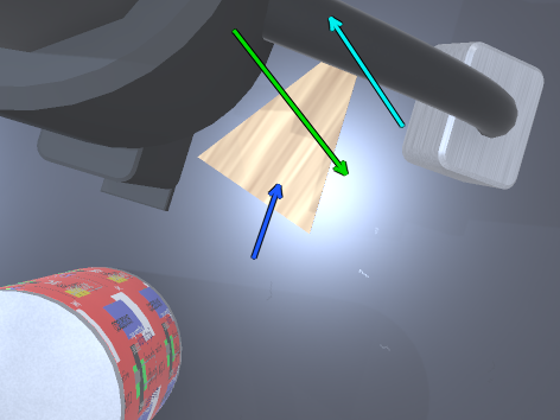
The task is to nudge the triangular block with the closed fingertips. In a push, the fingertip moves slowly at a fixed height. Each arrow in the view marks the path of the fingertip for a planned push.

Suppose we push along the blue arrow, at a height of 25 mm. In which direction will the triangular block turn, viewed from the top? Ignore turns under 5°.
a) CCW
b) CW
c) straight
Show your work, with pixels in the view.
The push goes from (253, 257) to (278, 186).
In the view, it goes mostly up.
The center of mass is at (295, 141).
The push's line passes through the center of mass.
Pushing up, through the center of mass, slides it with almost no turn.
Answer: c
